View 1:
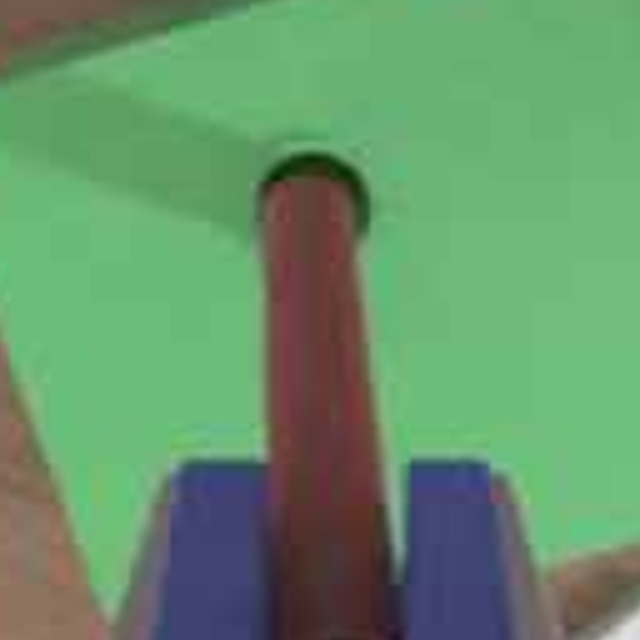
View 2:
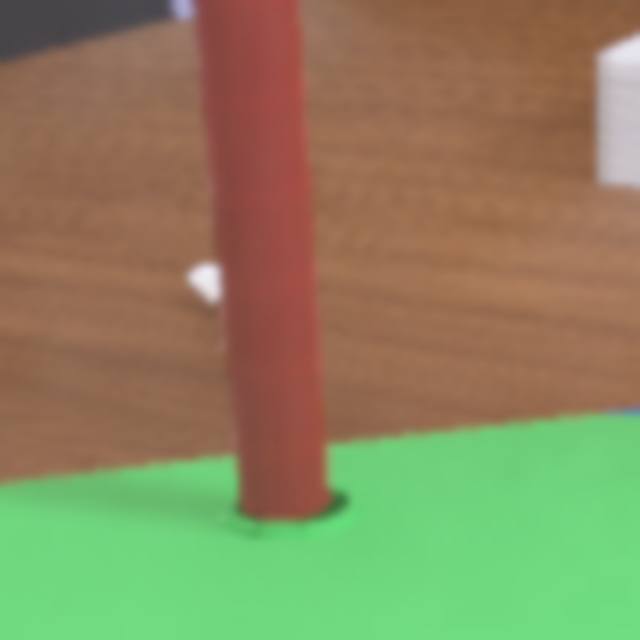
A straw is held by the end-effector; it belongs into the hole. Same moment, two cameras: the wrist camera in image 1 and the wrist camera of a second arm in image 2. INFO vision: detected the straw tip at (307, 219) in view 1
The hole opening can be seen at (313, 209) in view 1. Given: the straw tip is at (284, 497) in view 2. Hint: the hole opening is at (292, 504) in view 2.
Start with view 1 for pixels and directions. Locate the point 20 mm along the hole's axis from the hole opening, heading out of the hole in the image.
(311, 255)
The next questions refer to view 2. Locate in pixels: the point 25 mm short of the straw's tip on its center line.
(268, 295)
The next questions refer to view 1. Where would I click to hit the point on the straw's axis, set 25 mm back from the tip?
(314, 320)
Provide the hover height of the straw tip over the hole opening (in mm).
1.1
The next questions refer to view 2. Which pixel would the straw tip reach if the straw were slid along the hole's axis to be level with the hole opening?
(285, 507)
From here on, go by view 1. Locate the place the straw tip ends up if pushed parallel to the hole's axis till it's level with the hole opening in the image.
(307, 217)
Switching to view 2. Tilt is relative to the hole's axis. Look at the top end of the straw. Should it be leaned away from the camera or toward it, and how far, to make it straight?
Away from the camera, 10.6 degrees
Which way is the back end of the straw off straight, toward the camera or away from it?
Toward the camera, by 10.6°.
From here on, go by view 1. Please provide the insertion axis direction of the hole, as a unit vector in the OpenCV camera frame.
[0.00, -0.39, 0.92]
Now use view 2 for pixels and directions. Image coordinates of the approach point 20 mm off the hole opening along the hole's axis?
(277, 333)
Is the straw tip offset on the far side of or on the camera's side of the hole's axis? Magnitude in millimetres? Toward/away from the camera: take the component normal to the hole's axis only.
0.7 mm to the camera's side
